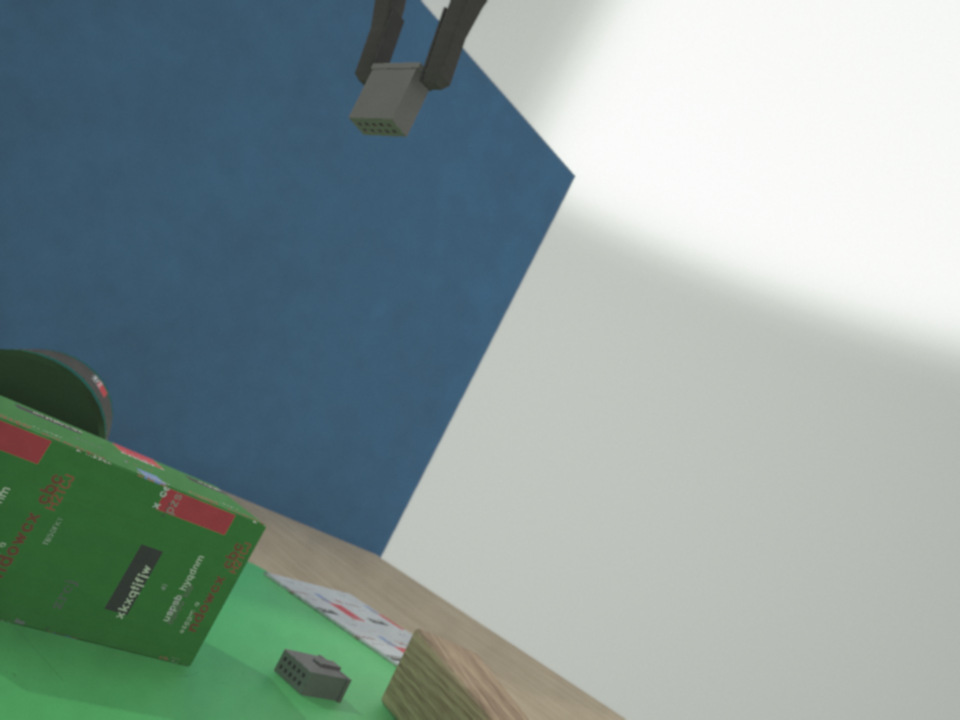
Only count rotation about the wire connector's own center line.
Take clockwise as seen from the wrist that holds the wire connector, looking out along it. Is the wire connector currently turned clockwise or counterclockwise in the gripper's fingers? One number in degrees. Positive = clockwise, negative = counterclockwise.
2

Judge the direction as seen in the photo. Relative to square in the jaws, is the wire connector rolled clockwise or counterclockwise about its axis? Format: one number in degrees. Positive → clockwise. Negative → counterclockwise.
-2
